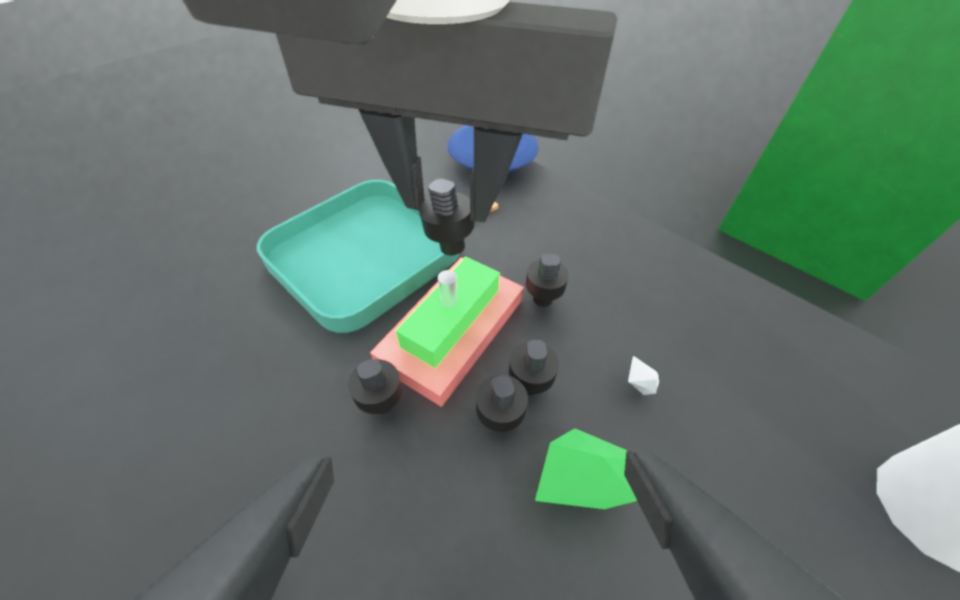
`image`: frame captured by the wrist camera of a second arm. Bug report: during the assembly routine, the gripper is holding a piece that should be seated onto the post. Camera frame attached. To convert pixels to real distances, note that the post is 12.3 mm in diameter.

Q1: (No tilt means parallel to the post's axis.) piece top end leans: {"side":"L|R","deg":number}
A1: {"side":"L","deg":5}

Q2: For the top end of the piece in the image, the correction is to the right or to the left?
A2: right

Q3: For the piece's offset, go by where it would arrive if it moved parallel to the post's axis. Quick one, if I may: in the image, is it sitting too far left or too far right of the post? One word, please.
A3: right

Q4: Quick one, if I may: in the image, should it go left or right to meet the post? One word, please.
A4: left

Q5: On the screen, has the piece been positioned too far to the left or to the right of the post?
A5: It has been positioned too far to the right.

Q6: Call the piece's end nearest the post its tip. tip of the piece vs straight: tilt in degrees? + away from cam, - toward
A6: -2°

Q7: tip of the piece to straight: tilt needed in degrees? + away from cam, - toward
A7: +2°

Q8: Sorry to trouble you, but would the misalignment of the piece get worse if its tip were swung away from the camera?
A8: No

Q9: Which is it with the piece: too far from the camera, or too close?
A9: Too far from the camera, 11 mm.

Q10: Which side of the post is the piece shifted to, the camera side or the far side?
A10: The far side, 11 mm.
